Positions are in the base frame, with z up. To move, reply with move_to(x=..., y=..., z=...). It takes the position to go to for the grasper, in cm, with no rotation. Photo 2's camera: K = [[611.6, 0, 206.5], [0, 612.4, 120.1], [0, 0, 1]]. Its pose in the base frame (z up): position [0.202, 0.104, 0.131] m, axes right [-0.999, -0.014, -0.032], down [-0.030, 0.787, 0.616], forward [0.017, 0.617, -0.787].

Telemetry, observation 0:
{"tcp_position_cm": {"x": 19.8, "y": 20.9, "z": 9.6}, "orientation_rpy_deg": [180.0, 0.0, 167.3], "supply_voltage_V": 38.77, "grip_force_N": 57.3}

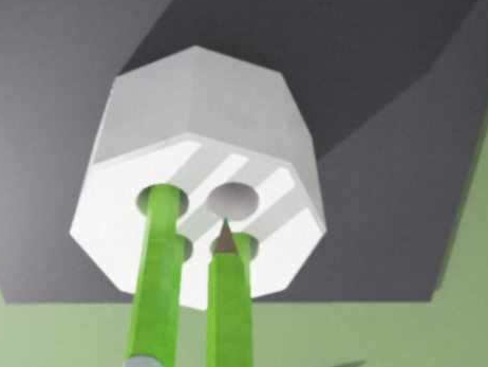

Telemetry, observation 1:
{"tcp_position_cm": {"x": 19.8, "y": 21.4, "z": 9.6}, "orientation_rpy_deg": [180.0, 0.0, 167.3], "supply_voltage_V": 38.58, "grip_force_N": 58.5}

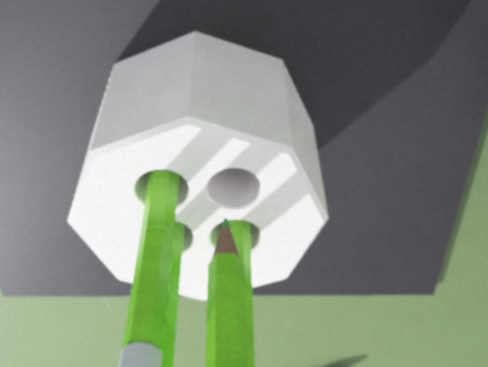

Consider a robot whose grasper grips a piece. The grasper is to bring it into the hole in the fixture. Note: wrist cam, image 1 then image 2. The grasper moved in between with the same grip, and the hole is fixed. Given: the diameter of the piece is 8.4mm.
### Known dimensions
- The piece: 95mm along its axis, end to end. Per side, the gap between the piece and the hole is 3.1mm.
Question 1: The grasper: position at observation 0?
{"x": 19.8, "y": 20.9, "z": 9.6}
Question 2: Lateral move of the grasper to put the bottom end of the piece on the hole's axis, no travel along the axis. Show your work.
Now at {"x": 19.8, "y": 21.4, "z": 9.6}
Move by {"x": -0.2, "y": 0.1, "z": 0.0}
x: 19.8 - 0.2 = 19.6
y: 21.4 + 0.1 = 21.5
z: 9.6 + 0.0 = 9.6
Answer: move_to(x=19.6, y=21.5, z=9.6)
